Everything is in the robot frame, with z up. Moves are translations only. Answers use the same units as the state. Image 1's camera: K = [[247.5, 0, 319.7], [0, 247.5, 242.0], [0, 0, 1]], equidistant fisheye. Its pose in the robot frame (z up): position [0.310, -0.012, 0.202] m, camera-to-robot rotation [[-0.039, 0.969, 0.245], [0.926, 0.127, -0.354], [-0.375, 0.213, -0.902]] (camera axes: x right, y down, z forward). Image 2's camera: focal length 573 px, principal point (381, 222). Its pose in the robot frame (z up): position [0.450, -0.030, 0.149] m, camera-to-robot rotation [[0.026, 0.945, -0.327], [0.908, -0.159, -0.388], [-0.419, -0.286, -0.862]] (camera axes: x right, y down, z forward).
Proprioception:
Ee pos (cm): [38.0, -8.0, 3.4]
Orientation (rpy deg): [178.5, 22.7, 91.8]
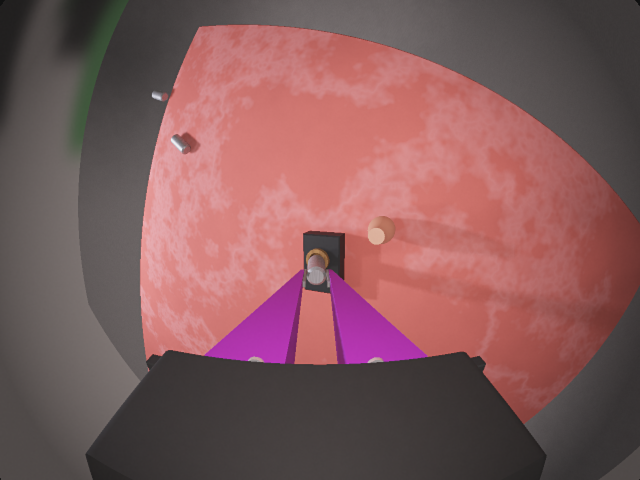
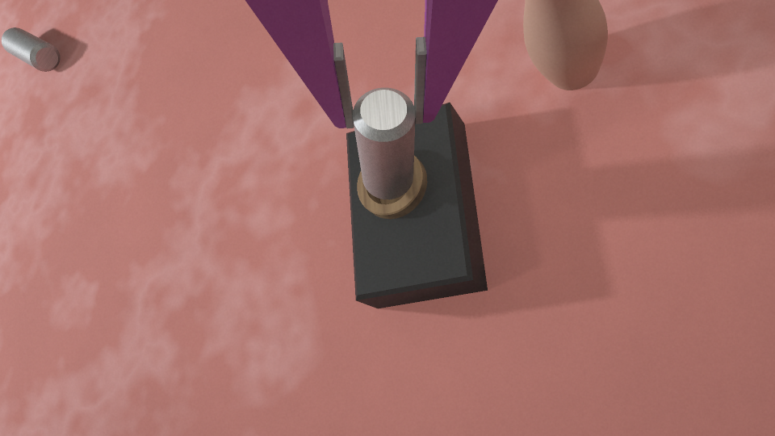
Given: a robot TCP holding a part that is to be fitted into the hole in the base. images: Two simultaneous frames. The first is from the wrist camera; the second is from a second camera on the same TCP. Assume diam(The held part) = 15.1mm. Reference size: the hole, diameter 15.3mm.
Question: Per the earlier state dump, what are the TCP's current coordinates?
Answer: [38.0, -8.0, 3.4]
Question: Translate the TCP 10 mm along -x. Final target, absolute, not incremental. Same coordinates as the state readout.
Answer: [37.0, -8.0, 3.4]
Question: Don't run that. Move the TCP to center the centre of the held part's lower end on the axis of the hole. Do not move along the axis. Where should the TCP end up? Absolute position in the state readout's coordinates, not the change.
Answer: [37.9, -8.1, 3.4]
